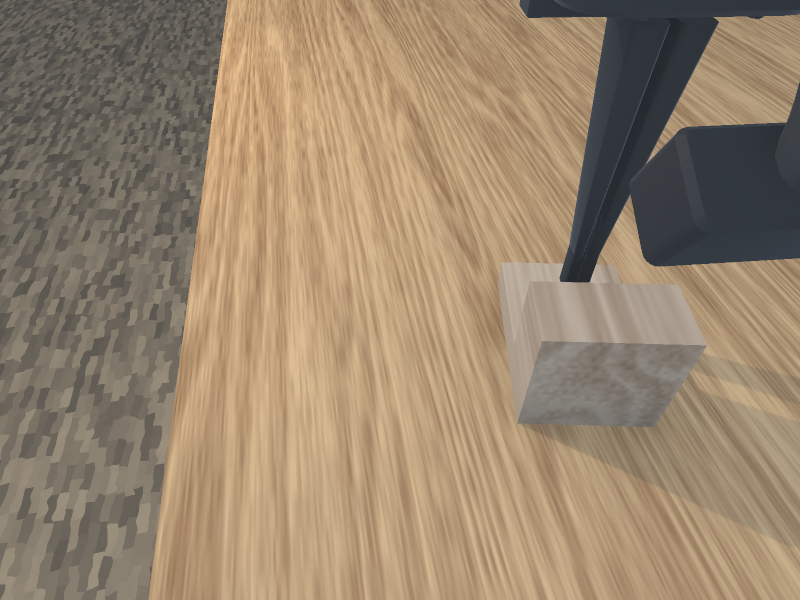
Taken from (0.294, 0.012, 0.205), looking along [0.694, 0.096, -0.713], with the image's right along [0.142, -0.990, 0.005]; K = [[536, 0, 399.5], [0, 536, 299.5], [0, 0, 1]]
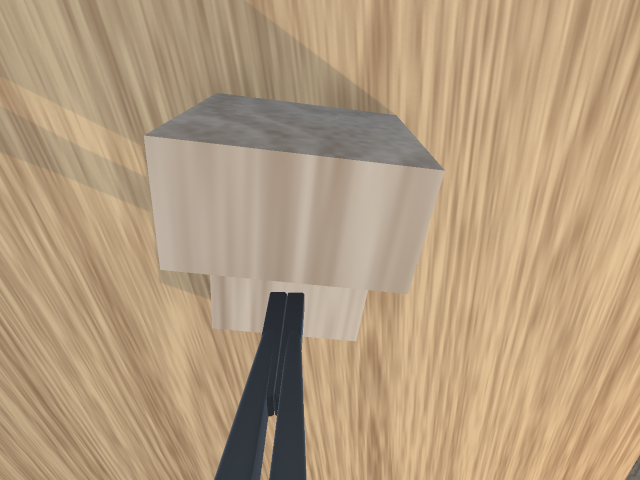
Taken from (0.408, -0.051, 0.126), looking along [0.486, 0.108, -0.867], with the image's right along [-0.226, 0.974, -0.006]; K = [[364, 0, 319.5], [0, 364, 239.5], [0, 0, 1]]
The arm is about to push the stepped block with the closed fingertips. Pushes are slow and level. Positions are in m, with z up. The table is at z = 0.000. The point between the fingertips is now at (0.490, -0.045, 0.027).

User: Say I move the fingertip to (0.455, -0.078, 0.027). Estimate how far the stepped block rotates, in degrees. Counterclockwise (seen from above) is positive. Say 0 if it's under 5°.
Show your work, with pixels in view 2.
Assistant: The push goes from (287, 301) to (196, 188).
In view 2, it goes mostly up.
The center of mass is at (295, 215). Projected to the push's height, it's at (294, 224).
The push's line passes left of the center of mass.
Pushing up, left of the center of mass, turns it clockwise.
Answer: -18
